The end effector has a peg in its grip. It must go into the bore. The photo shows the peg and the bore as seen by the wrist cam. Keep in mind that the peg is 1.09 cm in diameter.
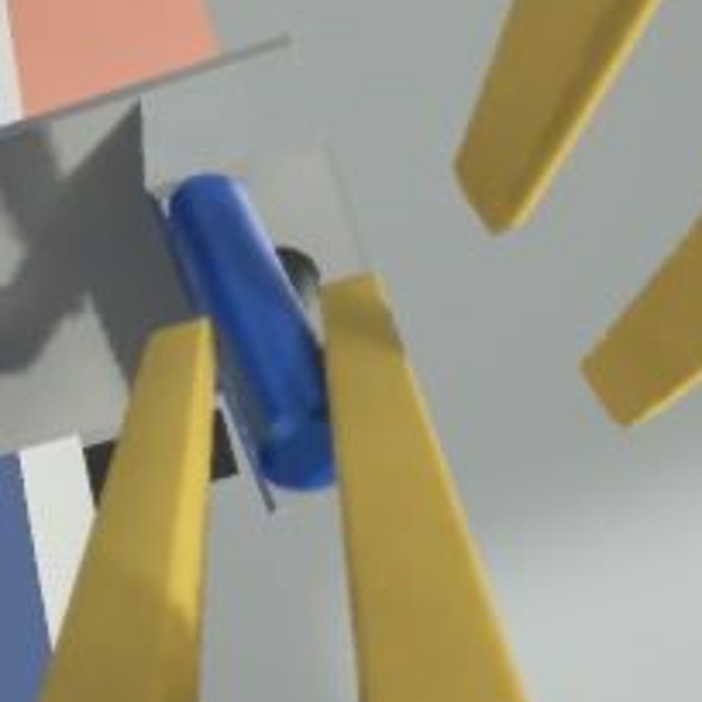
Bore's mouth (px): (276, 286)
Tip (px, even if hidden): (205, 206)
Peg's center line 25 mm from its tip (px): (246, 300)
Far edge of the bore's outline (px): (284, 324)
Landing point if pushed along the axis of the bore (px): (204, 201)

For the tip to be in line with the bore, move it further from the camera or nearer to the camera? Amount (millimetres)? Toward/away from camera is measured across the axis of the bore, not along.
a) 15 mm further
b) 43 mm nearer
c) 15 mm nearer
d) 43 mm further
a

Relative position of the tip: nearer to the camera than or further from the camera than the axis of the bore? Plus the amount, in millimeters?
15 mm nearer

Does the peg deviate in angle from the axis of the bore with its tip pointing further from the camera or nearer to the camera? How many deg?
4° nearer

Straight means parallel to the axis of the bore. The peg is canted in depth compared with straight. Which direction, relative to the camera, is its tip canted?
Toward the camera

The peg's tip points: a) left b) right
a

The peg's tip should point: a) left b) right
b
